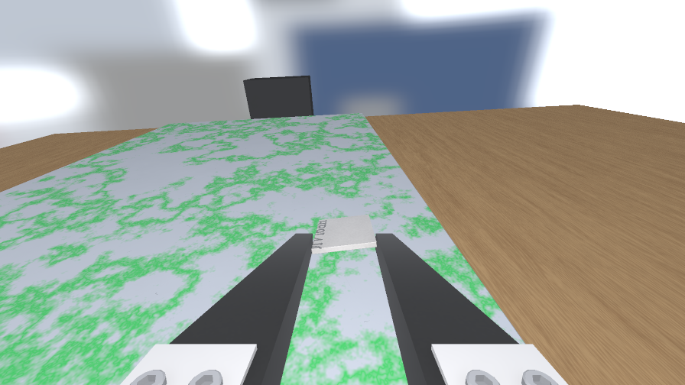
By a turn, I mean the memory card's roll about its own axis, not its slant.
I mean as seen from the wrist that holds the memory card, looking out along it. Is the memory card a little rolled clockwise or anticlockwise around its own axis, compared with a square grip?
Anticlockwise
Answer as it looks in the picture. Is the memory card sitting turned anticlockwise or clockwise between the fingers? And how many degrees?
7° anticlockwise
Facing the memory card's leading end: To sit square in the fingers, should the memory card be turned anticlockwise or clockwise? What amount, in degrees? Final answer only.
7° anticlockwise
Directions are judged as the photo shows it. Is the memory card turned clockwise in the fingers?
No
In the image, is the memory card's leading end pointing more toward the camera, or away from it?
Away
